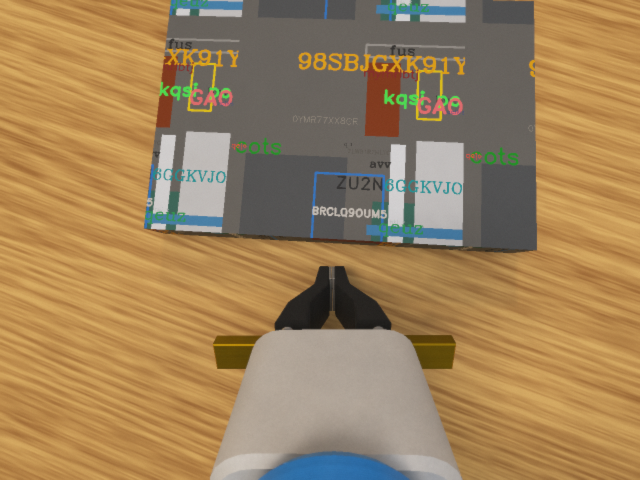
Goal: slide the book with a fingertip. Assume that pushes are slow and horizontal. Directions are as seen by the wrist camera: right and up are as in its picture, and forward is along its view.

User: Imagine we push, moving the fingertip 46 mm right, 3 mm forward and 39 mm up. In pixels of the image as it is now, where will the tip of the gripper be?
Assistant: [412, 213]

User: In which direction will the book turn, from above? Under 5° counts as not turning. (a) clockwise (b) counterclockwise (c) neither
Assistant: b

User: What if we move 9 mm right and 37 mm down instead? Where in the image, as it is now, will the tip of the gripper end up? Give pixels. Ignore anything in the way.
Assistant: [348, 347]

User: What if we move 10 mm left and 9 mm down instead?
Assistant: [314, 298]
